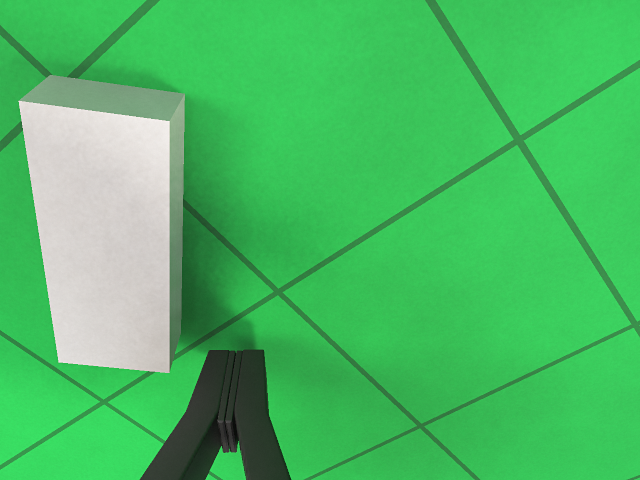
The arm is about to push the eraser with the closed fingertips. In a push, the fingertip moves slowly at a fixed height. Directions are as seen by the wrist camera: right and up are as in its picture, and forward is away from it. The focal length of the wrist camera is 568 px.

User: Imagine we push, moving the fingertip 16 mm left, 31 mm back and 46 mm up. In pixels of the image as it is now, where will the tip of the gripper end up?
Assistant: [119, 146]

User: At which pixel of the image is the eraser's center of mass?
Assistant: [116, 239]

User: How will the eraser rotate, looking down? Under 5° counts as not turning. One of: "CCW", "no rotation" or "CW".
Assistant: CCW
